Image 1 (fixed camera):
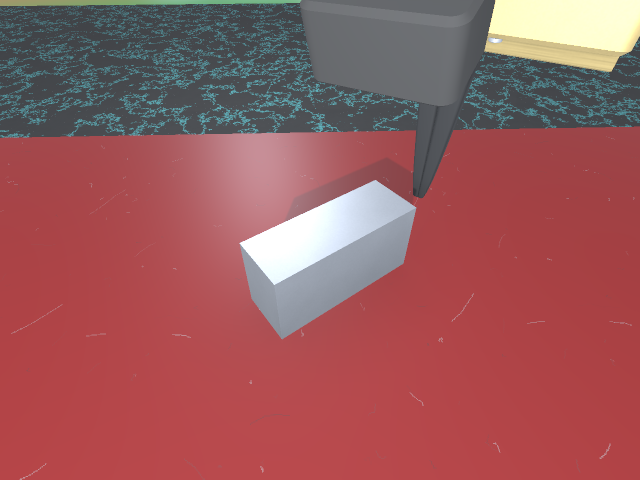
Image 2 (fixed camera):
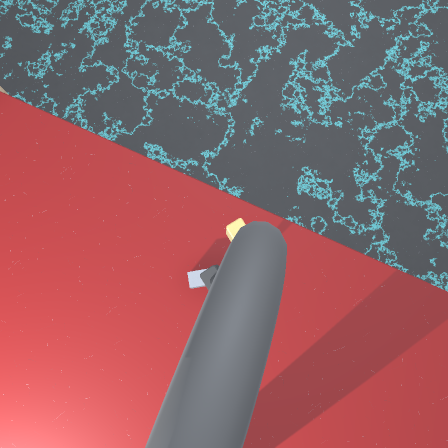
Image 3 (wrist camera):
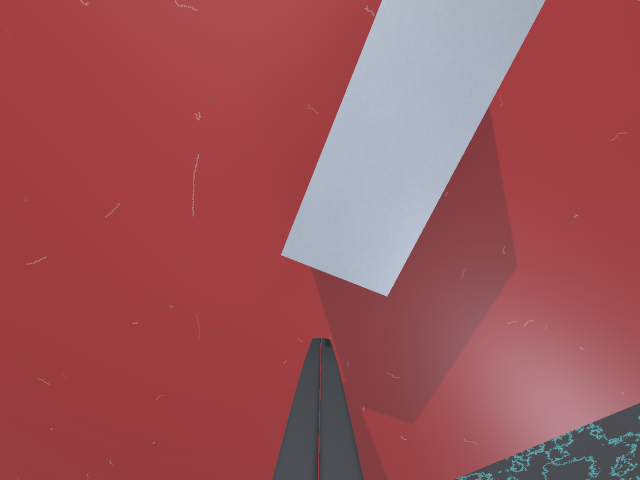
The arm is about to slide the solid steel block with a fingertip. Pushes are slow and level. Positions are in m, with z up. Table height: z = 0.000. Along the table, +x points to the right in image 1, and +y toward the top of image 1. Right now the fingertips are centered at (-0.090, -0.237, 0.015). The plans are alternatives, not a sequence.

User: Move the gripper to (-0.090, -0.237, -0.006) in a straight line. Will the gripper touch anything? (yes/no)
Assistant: yes

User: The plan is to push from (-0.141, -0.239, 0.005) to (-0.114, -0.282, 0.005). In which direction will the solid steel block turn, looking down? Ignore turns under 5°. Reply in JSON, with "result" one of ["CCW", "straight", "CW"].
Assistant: {"result": "CW"}

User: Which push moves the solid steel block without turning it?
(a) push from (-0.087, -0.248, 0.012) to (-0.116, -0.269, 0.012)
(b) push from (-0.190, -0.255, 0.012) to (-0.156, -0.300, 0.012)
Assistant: (a)

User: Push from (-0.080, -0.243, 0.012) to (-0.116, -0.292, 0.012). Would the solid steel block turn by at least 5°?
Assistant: Yes

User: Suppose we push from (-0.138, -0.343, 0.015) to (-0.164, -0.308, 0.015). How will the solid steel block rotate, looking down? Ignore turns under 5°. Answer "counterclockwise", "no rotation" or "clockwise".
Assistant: clockwise

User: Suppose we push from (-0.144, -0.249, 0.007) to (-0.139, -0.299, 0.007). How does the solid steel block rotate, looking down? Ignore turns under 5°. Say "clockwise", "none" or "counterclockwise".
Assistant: clockwise

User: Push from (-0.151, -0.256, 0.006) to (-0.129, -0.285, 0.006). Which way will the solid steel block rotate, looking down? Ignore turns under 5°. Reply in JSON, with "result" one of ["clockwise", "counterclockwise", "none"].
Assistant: {"result": "clockwise"}

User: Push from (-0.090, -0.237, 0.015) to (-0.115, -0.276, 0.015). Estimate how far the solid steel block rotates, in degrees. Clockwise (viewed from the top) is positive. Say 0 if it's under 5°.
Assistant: 6
